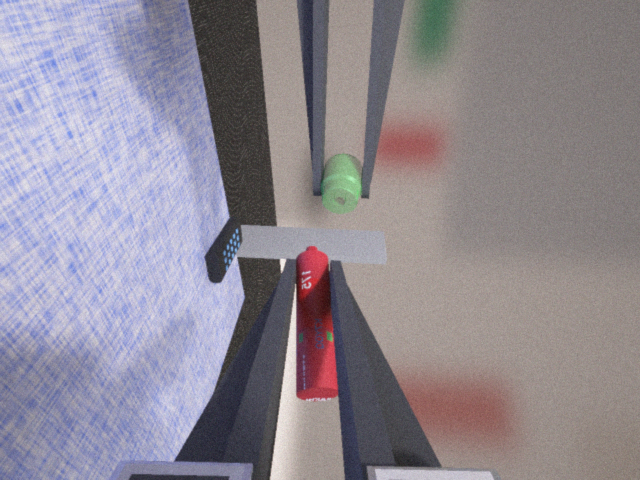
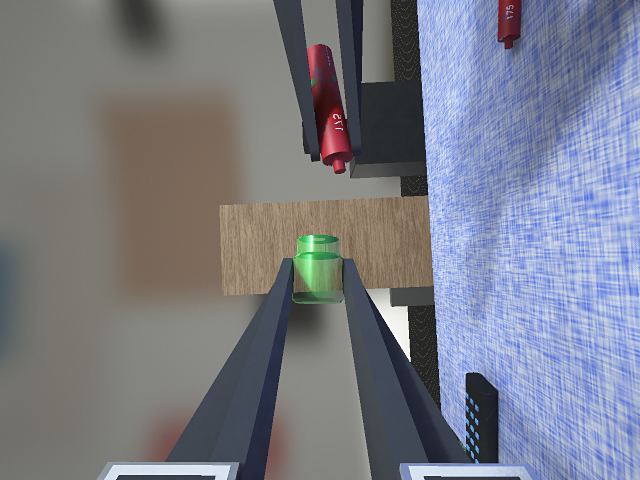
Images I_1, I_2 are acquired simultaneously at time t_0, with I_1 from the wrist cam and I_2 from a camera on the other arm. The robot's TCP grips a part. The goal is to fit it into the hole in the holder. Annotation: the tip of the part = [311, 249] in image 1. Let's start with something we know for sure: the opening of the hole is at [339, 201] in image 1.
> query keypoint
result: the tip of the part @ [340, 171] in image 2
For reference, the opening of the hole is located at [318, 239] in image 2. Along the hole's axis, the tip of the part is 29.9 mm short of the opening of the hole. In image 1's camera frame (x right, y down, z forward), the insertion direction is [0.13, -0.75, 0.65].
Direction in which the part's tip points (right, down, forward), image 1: [-0.05, -0.75, 0.65]
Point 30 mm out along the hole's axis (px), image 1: [332, 250]
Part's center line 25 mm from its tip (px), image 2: [330, 119]
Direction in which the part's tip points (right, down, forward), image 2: [0.17, 0.96, -0.23]
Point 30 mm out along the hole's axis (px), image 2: [319, 170]
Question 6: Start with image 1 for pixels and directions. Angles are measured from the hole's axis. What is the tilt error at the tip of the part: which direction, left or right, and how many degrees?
Left, 9.9°
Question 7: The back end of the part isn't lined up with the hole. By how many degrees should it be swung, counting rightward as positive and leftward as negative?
-9.9°
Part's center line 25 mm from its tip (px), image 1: [313, 300]
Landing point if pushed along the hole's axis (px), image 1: [320, 201]
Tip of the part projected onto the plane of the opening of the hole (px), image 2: [340, 239]
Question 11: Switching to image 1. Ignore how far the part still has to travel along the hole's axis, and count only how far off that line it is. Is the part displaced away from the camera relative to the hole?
Yes
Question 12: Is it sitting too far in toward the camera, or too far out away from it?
Too far out away from it
